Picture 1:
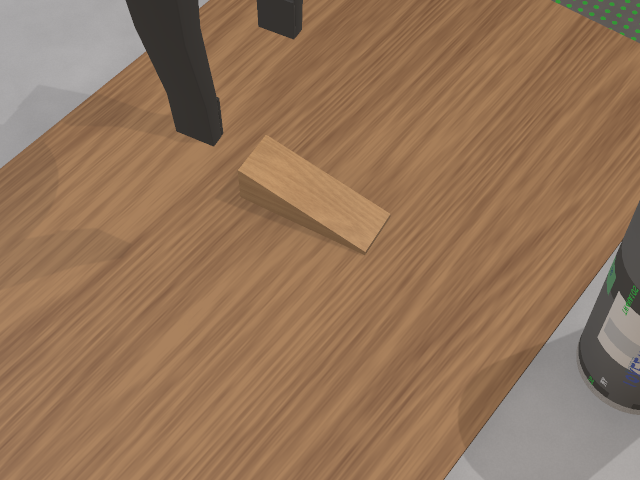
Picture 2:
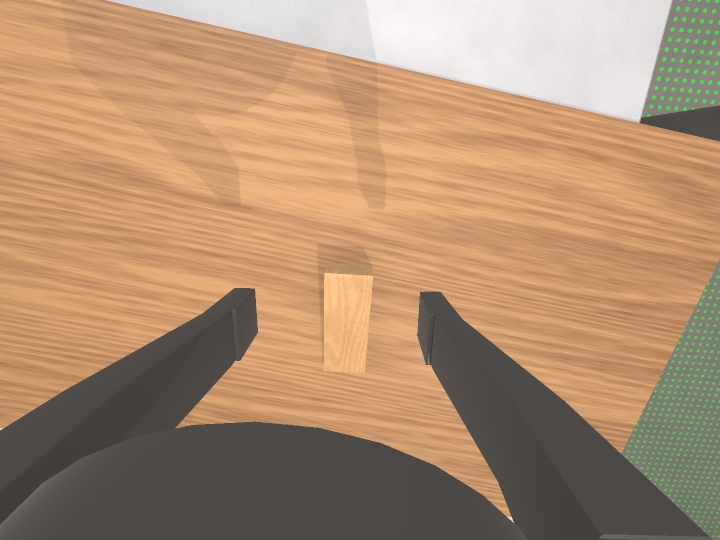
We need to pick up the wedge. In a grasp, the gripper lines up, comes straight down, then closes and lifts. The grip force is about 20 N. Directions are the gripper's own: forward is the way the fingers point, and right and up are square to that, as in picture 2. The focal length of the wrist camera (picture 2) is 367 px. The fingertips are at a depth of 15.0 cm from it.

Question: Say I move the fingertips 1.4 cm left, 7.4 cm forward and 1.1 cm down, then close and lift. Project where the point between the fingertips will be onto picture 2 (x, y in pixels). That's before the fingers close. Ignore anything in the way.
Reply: (324, 281)

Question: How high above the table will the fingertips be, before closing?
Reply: 0.3 cm

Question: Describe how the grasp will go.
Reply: It's held firmly, and lifts cleanly.
